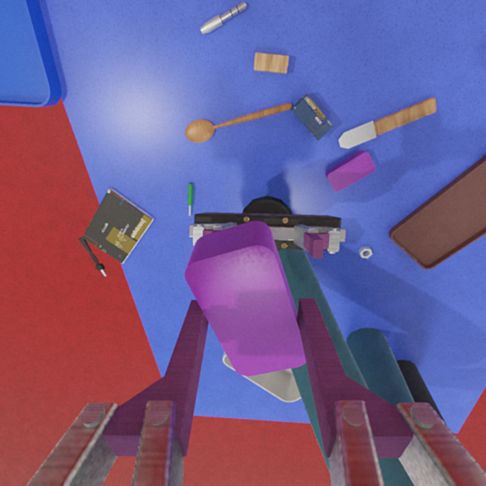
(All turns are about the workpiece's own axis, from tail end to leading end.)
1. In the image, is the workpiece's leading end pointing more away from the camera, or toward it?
Away
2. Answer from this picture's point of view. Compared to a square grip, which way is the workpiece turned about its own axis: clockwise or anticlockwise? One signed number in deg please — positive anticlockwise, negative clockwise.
17
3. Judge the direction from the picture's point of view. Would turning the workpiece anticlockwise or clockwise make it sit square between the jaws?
Clockwise
